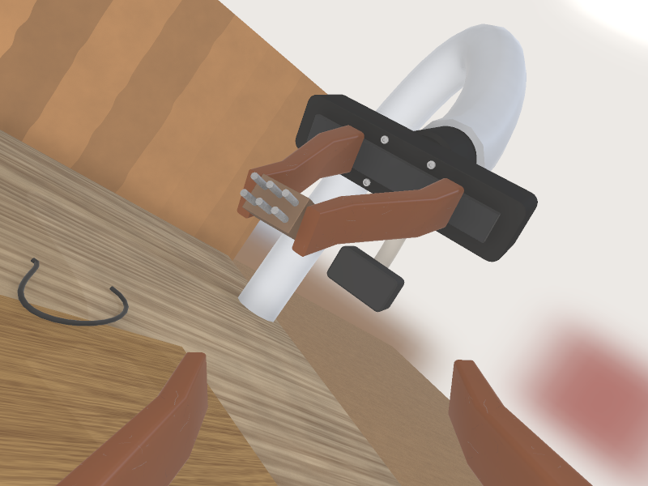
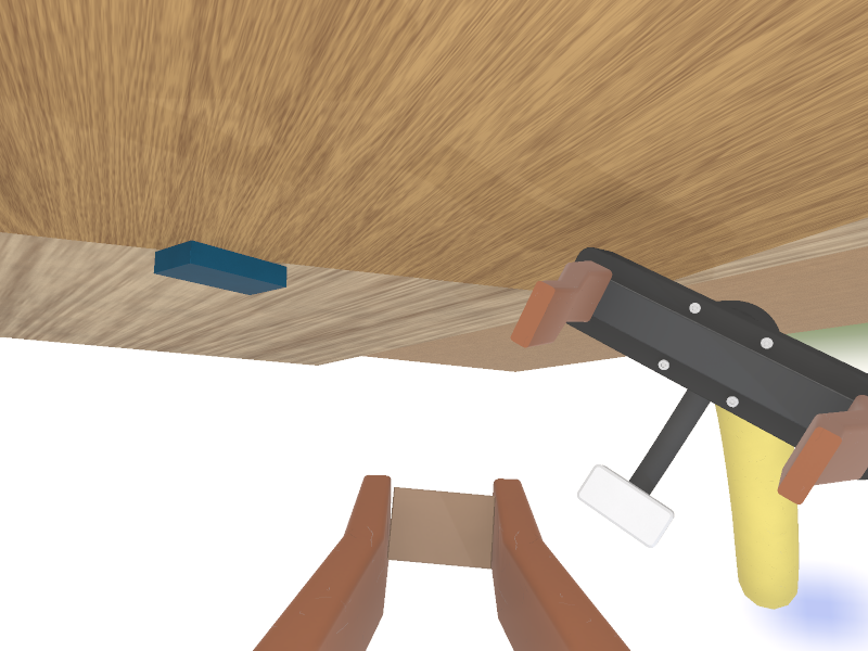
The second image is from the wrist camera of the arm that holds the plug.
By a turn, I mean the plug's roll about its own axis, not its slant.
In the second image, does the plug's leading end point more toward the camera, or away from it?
Away

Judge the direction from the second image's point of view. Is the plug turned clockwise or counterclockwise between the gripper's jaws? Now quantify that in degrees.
Clockwise, 3°

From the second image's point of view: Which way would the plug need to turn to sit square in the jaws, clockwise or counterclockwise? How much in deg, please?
Counterclockwise, 3°

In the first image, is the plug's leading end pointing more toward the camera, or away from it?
Toward

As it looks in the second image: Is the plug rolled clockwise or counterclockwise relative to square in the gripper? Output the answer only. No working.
Clockwise
